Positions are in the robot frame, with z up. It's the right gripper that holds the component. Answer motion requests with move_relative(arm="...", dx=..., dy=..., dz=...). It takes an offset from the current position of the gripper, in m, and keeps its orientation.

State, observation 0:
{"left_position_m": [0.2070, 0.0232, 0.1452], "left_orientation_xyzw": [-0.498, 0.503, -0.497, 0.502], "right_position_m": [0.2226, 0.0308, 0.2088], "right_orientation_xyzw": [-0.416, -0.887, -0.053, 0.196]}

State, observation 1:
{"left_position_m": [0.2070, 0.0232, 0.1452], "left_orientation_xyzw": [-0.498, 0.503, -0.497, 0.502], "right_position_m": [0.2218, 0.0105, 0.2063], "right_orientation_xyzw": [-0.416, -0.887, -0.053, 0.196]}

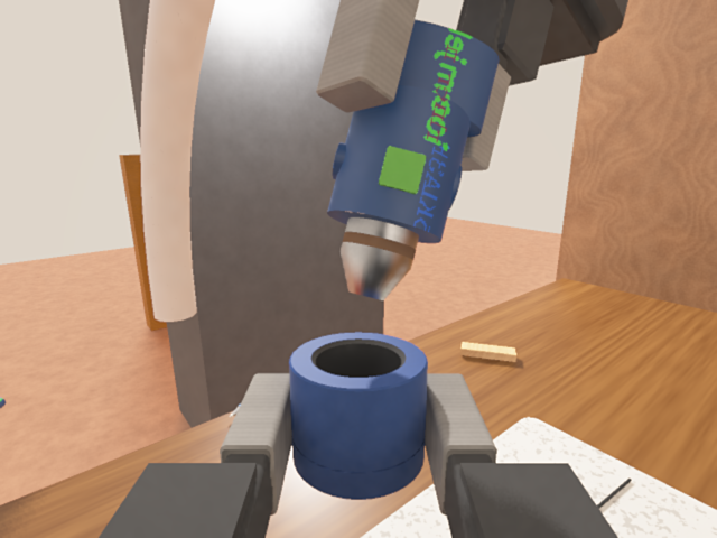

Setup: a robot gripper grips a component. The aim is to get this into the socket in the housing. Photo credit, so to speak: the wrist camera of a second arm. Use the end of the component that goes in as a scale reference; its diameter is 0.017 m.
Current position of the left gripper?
[0.2070, 0.0232, 0.1452]
